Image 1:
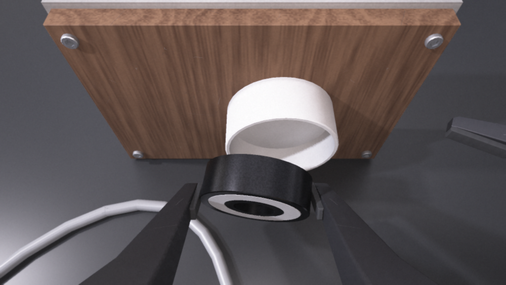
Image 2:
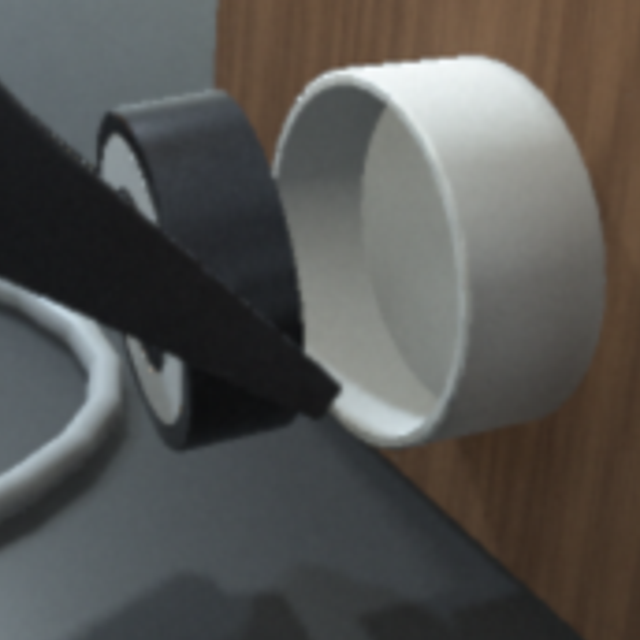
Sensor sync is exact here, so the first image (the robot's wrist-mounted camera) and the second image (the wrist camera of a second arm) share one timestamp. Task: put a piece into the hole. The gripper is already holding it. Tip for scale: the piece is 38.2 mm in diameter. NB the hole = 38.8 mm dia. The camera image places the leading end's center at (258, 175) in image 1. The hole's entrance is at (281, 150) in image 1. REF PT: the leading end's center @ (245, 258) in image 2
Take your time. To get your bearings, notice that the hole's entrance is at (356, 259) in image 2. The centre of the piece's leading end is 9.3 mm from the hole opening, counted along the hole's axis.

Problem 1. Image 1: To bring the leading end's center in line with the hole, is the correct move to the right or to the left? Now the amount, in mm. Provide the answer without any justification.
right, 8.5 mm
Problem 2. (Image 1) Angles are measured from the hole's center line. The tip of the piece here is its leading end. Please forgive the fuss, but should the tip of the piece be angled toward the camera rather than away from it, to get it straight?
No
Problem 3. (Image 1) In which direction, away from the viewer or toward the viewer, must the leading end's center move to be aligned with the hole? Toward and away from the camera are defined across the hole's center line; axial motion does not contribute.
toward
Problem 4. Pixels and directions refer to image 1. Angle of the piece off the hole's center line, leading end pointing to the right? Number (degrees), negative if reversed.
9
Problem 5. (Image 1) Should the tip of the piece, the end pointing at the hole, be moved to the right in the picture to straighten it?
No
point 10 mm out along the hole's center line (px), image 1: (282, 174)
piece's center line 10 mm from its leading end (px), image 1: (254, 202)
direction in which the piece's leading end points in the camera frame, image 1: [0.15, -0.90, 0.41]
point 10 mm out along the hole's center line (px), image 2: (276, 272)
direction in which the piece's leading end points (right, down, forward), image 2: [0.95, -0.17, 0.25]
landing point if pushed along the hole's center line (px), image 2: (317, 247)
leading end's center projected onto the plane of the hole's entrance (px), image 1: (258, 153)
